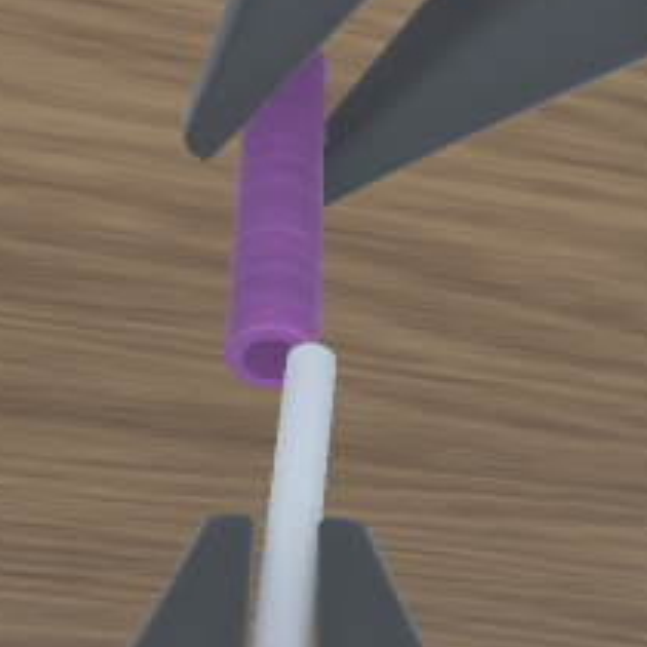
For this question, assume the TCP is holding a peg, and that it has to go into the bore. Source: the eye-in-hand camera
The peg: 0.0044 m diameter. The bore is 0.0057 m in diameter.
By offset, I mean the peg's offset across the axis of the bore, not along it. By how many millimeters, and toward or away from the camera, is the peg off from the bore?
9.8 mm toward the camera.

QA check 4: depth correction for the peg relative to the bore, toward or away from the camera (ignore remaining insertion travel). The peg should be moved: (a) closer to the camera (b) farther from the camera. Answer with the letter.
b

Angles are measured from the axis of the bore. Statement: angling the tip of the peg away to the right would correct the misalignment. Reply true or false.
false

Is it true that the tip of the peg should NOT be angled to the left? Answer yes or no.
no

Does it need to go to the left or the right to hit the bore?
left

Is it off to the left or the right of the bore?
right

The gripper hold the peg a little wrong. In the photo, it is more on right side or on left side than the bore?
Right side
